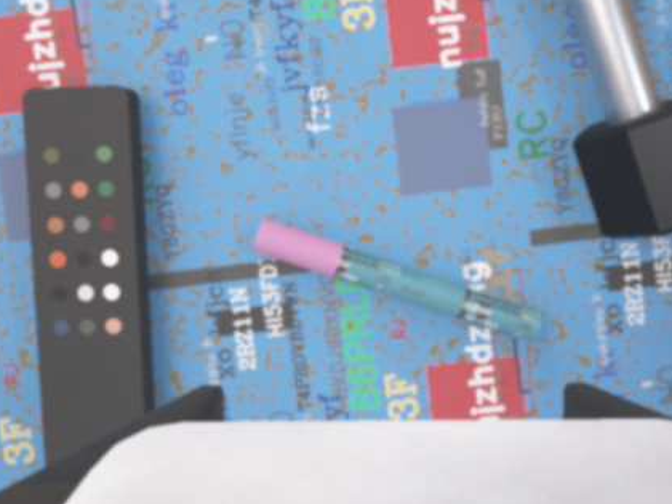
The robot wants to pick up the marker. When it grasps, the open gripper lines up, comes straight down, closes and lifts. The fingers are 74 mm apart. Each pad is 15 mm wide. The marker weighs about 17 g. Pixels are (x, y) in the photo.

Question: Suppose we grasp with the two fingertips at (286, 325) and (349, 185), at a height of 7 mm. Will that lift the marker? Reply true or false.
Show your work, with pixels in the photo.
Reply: Way in: clear.
The fingers overlap it by 9 mm from their tips.
Width at the pads: 16 mm
Once gripped, the pads press on it head-on.
Weight: about 17 g
Center of mass: (397, 280), 40 mm horizontally from the middle of where it's gripped
The pads can hold that.
Answer: true
